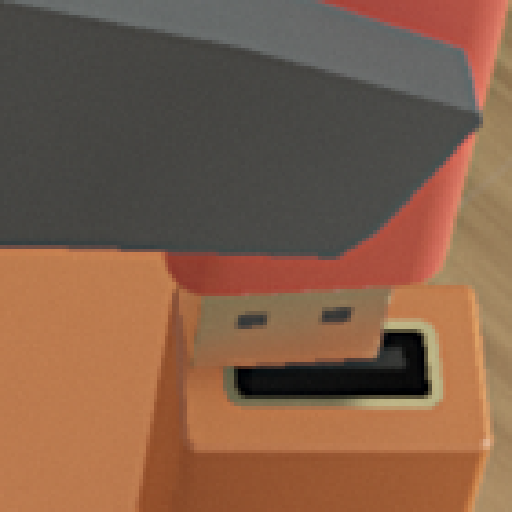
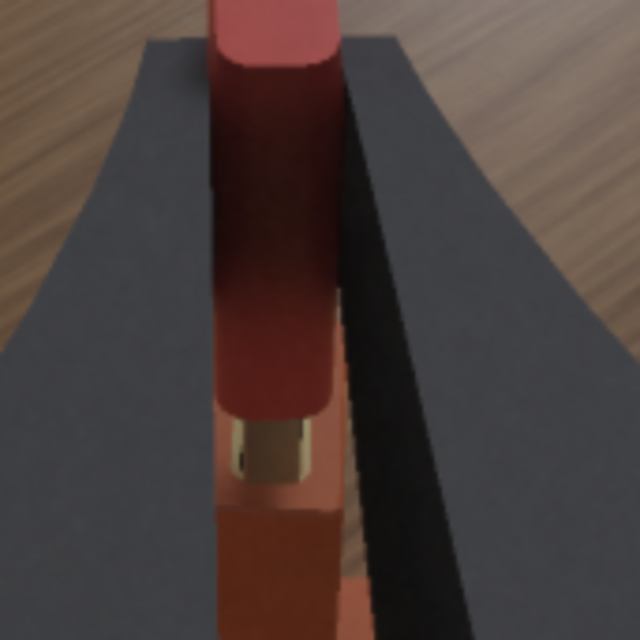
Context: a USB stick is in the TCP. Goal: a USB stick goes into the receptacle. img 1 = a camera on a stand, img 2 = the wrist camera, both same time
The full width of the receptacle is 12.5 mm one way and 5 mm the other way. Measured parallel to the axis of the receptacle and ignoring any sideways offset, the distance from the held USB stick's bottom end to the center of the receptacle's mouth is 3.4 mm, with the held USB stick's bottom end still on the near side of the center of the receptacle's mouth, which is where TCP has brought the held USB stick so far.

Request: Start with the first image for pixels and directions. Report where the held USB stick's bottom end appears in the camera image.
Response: [279, 333]

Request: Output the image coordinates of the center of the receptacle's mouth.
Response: [330, 363]

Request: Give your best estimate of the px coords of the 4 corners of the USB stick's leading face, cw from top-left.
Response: [180, 308], [367, 297], [378, 359], [189, 370]

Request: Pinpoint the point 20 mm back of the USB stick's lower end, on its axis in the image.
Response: [313, 161]

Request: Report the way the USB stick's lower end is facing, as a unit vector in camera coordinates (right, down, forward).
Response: [-0.04, 0.63, 0.78]

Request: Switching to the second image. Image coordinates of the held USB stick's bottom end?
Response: [269, 422]

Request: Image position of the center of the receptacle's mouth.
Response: [273, 409]

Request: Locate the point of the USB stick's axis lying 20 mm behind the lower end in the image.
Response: [271, 265]

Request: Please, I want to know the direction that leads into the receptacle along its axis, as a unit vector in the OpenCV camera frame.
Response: [0.01, 0.74, 0.68]

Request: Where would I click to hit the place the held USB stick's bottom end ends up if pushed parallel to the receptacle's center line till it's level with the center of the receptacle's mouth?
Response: [269, 446]

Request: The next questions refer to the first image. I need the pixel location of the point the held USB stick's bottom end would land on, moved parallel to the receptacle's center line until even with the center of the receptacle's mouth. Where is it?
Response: [273, 361]

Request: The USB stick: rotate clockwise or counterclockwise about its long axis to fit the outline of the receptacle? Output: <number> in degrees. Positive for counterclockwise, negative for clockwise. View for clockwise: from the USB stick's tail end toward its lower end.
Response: -4.2

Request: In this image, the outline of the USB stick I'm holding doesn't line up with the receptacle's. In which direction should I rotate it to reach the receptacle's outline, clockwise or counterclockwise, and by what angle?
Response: Clockwise, 4.2°.
